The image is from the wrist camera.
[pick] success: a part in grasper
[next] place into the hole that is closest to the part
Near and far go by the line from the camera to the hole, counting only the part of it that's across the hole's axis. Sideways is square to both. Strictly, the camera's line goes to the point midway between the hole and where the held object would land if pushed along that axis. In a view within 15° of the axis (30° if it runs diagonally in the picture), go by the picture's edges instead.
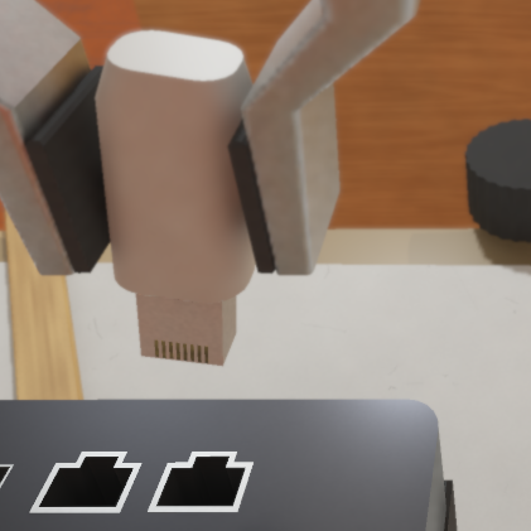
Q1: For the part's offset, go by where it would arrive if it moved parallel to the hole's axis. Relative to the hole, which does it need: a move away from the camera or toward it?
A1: toward
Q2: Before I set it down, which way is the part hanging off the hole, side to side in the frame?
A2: Right
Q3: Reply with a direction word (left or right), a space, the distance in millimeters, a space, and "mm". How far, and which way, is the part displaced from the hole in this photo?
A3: right 4.6 mm
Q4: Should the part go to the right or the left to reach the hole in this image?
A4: The left
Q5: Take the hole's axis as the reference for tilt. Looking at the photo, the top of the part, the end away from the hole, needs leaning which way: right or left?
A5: left
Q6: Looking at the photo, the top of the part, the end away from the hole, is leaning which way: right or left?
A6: right
